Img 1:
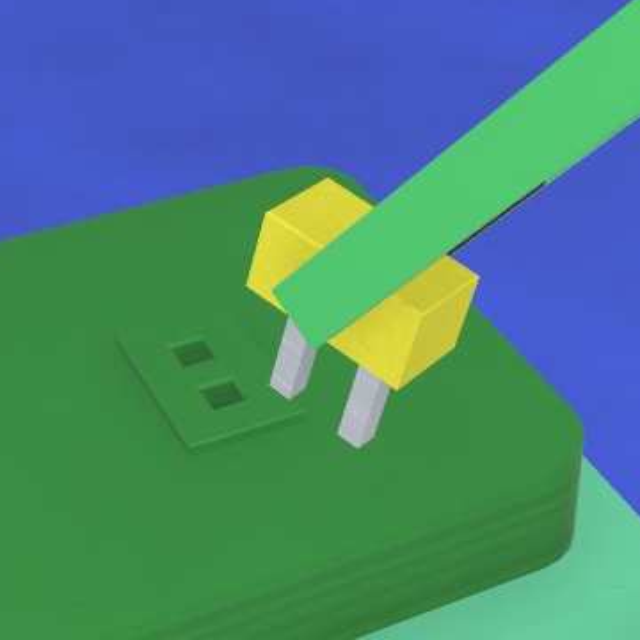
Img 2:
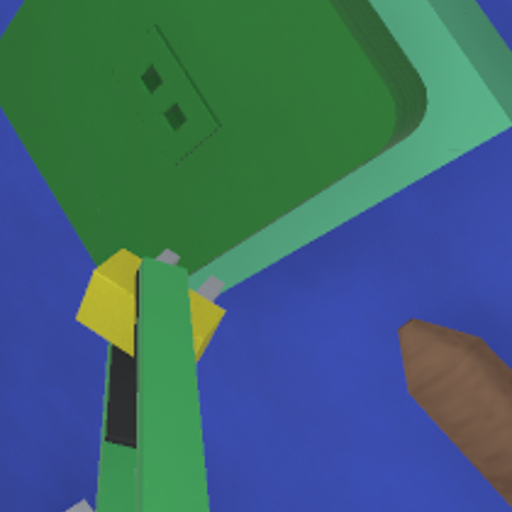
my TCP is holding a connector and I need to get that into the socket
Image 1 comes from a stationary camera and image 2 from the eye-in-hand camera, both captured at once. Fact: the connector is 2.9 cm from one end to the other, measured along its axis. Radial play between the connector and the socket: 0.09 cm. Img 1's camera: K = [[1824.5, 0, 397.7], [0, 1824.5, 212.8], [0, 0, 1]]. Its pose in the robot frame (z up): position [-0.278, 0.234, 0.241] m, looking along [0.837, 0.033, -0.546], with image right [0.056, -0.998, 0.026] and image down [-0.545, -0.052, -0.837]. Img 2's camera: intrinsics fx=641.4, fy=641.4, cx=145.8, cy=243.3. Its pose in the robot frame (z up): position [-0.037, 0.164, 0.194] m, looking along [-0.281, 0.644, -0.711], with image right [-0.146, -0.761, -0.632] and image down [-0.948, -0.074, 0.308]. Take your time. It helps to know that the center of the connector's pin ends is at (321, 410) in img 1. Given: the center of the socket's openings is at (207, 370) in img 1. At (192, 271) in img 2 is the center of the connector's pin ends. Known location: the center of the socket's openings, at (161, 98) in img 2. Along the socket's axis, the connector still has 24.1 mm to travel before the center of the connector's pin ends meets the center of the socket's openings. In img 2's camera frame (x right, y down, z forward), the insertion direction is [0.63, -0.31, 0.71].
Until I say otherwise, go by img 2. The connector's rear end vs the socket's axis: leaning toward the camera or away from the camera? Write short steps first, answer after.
Tip at (192, 271)
10 mm back along its center line: (175, 289)
If it were straight, that would be at (166, 287)
The difference has a component of 6.8 px toward the camera
At about 3.31 px/mm, that's 6.8 / 3.31 = 2.1 mm
Its rear end leans asin(2.1 / 10) = 12° that way, so its tip points away from the camera
Final answer: toward
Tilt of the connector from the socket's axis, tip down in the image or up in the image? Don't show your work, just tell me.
up
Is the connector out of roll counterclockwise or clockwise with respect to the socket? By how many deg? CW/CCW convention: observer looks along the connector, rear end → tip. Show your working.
Across its tip, its midline runs from (164, 254) to (221, 289)
Matched to the socket, that would run from (172, 244) to (212, 298)
So it's rolled about 26° counterclockwise
Final answer: counterclockwise, 26 degrees
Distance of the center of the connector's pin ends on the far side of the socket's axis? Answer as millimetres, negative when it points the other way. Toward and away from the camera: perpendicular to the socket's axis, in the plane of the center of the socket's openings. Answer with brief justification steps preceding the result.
Img 2: tip at (192, 271), socket at (161, 98)
Img 1: tip at (321, 410), socket at (207, 370)
Let g be the gap along the axis, d the offset away from img 2's camera, and s the offset downward in img 2
s ≈ 42.5 mm
In img 2 it looks 1.7 mm out along the axis: 0.63 g + 0.76 d - 0.15 s = 1.7
In img 1 it looks -6.1 mm out along the axis: 0.79 g - 0.08 d - 0.61 s = -6.1
Solving: g = 24.1 mm, d = -9.4 mm
Final answer: -9.4
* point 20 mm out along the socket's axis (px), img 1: (203, 268)
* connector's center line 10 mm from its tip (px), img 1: (338, 356)
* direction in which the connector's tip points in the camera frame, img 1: [-0.25, 0.79, 0.57]
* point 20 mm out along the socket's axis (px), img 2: (110, 110)
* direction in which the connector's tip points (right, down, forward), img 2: [0.44, -0.35, 0.83]
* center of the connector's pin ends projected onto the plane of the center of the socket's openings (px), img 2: (246, 240)
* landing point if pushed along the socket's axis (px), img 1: (320, 542)
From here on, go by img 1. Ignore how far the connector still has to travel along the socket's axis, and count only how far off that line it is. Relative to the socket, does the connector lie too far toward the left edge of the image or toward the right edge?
It lies too far toward the right edge.
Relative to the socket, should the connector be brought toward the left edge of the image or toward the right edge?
It should be brought toward the left edge.
